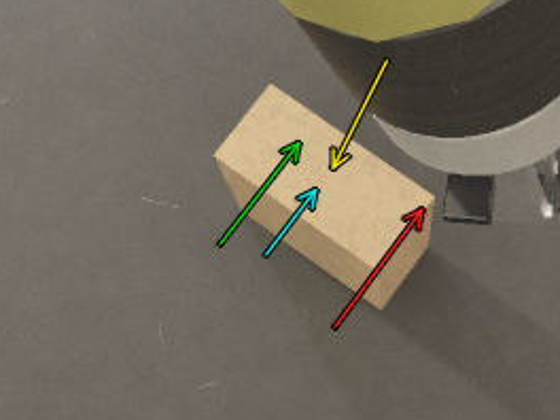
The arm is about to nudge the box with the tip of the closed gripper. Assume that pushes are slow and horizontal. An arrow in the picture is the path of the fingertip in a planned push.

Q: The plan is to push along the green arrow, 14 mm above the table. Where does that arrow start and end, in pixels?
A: From (220, 244) to (298, 143)

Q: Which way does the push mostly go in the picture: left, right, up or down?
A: up

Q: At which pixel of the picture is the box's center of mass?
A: (329, 204)

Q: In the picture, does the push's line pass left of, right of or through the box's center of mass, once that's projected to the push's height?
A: Left of it

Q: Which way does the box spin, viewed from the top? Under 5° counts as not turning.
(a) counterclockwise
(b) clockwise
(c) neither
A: b
